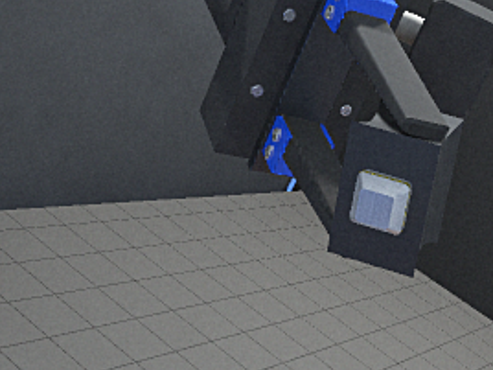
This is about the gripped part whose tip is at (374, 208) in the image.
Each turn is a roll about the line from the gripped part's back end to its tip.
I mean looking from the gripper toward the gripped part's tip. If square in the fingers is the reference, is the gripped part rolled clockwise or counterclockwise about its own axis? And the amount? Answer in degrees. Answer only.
13° clockwise
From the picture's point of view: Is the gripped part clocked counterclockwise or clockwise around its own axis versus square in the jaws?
counterclockwise
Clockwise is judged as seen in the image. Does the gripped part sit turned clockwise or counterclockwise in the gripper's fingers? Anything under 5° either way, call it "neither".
counterclockwise
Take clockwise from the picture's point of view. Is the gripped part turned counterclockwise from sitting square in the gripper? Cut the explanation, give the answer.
yes
